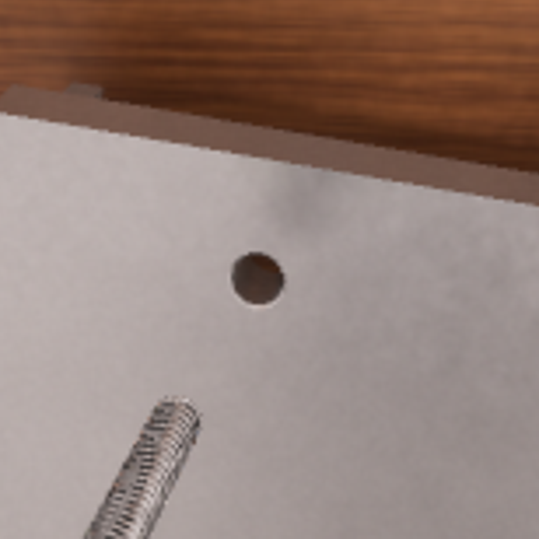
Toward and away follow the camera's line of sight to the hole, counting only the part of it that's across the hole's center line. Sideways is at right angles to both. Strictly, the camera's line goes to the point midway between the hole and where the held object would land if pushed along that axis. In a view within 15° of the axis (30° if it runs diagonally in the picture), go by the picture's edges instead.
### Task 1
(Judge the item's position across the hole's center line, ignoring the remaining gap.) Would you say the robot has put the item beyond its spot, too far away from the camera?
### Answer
Yes
